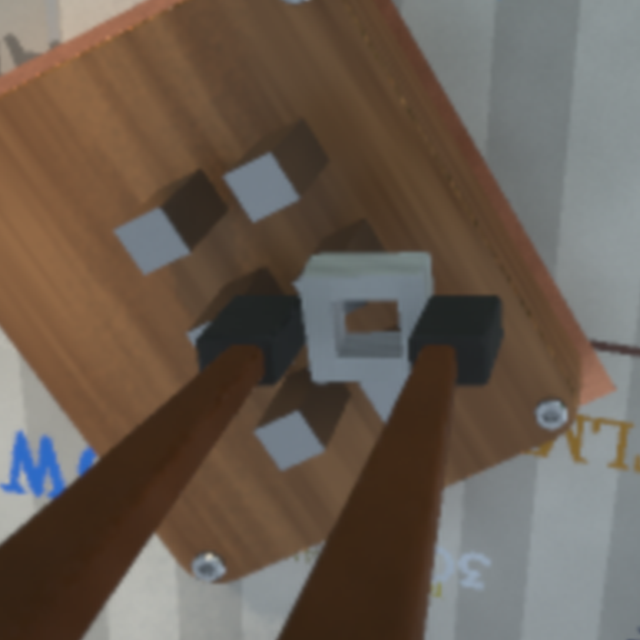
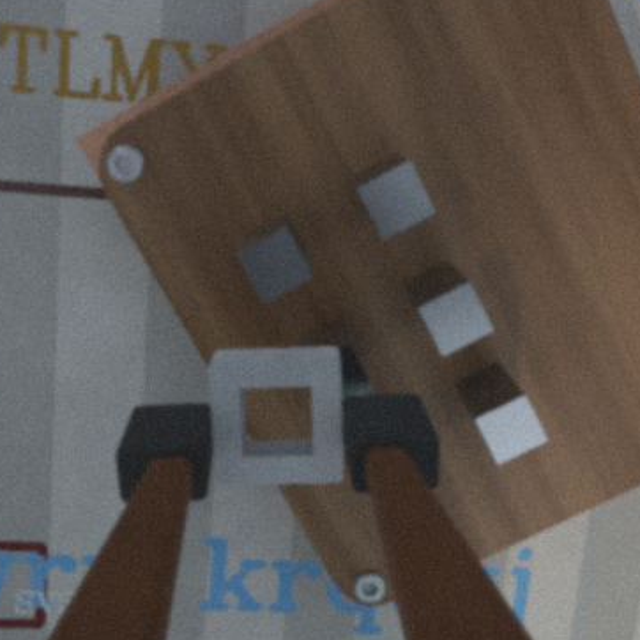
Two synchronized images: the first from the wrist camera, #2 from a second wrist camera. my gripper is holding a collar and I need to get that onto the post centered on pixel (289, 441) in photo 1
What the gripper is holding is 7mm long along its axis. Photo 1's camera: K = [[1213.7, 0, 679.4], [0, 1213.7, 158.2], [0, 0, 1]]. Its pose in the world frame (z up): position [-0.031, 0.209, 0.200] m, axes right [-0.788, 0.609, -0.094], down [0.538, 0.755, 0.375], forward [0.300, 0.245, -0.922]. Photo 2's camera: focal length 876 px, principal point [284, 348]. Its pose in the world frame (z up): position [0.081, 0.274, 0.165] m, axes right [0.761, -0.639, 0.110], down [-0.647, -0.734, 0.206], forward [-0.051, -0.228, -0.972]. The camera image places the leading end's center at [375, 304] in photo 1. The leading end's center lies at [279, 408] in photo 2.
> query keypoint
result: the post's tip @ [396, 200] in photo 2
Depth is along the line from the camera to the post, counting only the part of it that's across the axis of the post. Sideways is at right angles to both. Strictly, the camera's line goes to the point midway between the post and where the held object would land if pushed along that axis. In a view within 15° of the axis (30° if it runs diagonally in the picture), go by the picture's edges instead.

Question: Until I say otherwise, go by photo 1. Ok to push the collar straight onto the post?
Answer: Not yet. Tilt the collar's rear end 4 deg to the left and 3 deg toward the viewer, pivoting on its leading end. Twist it 26 deg anticlockwise, as seen from its rear end. Move the collar 0.22 cm to the left and 3.21 cm away from the viewer. Then push it straight on.
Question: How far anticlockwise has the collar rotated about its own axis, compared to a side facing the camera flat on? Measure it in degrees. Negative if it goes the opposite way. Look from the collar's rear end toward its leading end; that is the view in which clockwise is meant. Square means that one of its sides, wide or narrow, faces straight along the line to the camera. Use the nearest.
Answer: 22
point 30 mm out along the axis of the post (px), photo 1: [226, 562]
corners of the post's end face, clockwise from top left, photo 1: [253, 431], [297, 410], [325, 450], [281, 470]
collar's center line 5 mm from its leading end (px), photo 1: [369, 322]
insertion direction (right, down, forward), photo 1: [-0.02, -0.32, 0.95]
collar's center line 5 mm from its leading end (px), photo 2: [277, 418]
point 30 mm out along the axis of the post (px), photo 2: [431, 230]
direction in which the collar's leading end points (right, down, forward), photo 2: [0.04, -0.20, 0.98]
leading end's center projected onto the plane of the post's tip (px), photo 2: [279, 392]
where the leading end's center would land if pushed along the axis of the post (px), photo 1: [385, 284]
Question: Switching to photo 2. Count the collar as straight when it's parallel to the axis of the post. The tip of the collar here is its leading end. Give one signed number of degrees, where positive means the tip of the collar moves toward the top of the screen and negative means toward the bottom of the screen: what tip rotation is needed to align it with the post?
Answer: 4
